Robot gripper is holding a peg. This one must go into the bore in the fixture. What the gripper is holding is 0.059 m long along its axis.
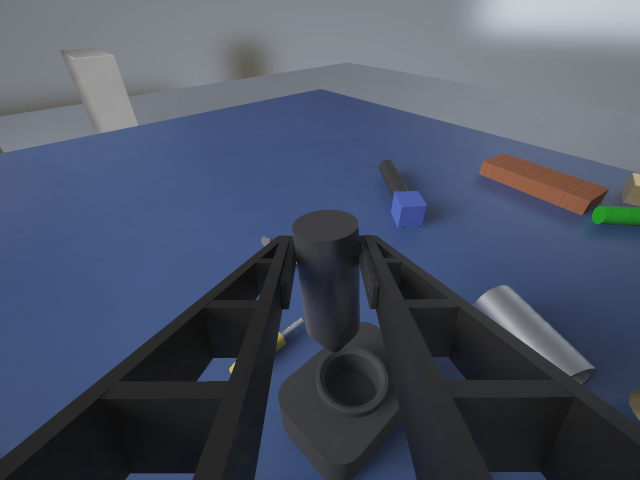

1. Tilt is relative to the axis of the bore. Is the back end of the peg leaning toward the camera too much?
No

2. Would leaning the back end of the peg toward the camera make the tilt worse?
No

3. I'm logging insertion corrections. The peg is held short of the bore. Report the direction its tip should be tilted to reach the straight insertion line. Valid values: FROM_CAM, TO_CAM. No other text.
FROM_CAM

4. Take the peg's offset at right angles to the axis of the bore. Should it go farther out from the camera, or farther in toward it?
Farther in toward the camera, 4 mm.

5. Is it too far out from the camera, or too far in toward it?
Too far out from the camera, 4 mm.

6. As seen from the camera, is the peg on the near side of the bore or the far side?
far

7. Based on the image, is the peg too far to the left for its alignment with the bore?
Yes

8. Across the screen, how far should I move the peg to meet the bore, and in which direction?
9 mm to the right

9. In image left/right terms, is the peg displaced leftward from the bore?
Yes

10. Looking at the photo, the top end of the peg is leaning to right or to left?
left

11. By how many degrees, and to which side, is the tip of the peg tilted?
5° to the right
